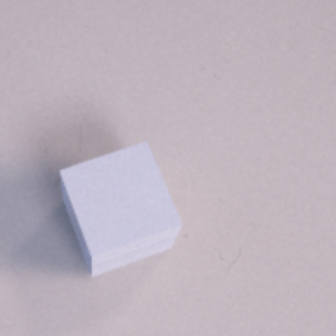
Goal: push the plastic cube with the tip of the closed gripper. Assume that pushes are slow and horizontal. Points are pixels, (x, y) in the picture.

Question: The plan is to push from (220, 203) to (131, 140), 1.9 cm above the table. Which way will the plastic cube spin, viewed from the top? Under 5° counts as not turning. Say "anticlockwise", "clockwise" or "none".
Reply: anticlockwise

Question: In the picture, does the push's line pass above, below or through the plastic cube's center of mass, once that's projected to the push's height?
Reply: Above it

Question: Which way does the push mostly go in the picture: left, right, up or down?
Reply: left
